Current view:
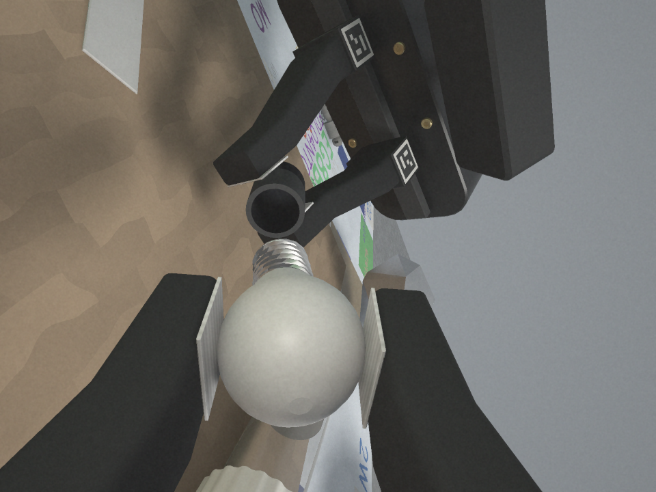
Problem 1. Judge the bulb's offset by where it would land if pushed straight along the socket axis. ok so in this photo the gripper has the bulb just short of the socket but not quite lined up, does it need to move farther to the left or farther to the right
farther to the left
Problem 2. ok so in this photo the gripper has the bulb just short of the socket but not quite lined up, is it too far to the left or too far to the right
too far to the right
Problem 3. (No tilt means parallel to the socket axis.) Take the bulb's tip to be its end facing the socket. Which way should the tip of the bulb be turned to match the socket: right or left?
Right
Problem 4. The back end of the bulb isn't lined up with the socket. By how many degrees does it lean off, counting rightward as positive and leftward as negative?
+7°
